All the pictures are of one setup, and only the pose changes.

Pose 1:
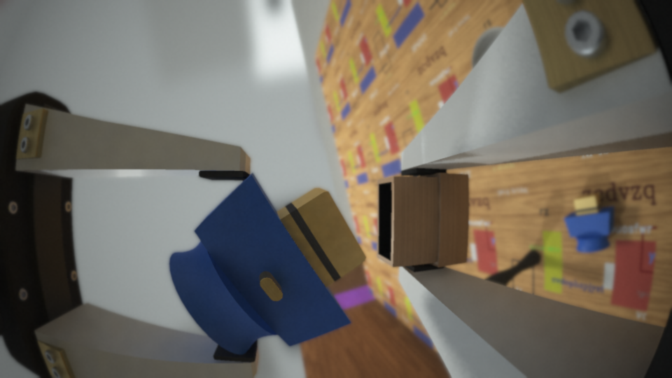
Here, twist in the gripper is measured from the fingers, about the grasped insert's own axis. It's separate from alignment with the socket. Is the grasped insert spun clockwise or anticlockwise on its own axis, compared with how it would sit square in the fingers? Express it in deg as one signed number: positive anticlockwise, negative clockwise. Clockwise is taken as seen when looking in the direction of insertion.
-9

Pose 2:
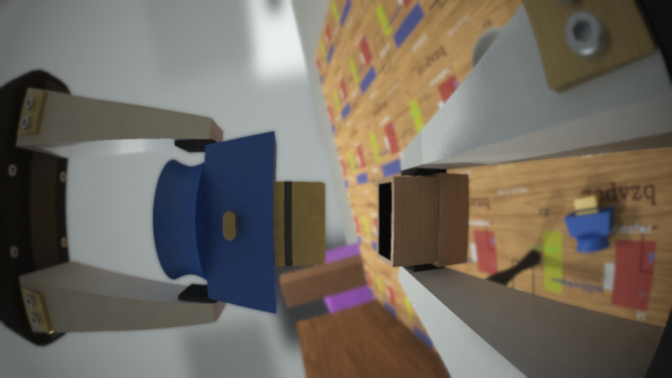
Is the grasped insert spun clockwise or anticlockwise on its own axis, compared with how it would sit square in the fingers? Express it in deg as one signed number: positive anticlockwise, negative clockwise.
0

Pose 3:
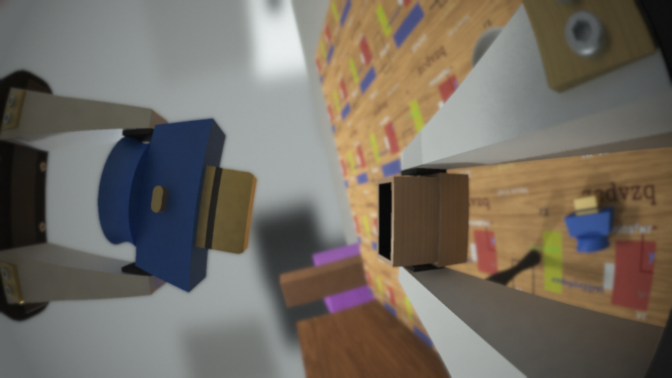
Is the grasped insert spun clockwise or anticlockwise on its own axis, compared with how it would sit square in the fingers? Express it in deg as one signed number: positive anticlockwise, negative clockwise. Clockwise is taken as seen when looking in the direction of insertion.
2

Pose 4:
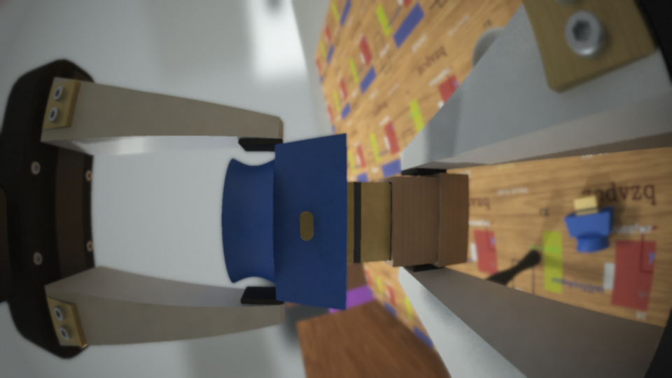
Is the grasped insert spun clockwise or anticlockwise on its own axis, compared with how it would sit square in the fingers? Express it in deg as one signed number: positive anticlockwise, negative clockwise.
0

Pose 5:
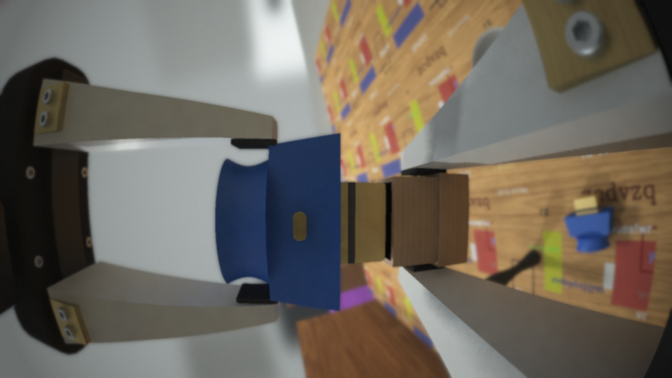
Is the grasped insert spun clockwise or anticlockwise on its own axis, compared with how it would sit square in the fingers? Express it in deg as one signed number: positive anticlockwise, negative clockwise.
5

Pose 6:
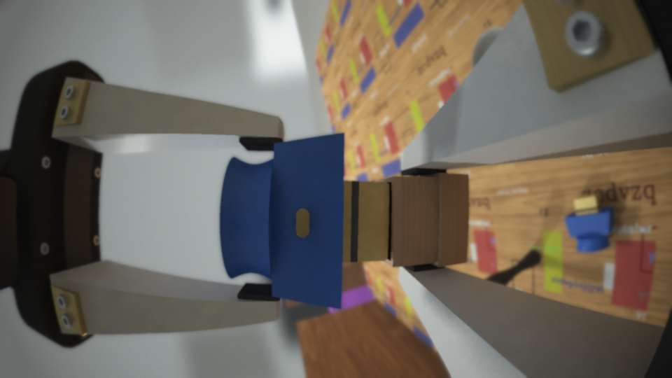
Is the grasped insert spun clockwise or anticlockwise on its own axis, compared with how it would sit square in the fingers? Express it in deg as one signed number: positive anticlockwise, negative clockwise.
0

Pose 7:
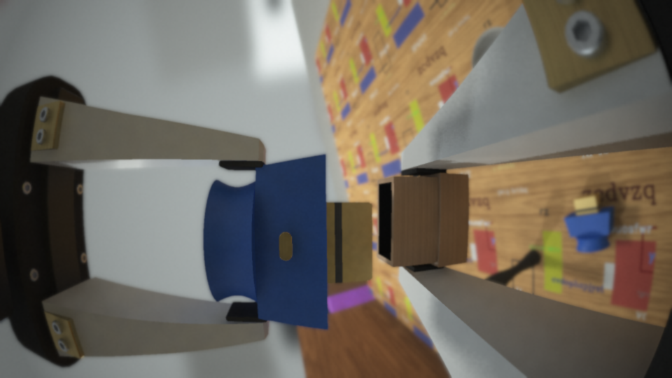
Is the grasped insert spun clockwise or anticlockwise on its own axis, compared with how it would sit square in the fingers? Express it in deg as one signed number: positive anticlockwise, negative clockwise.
6
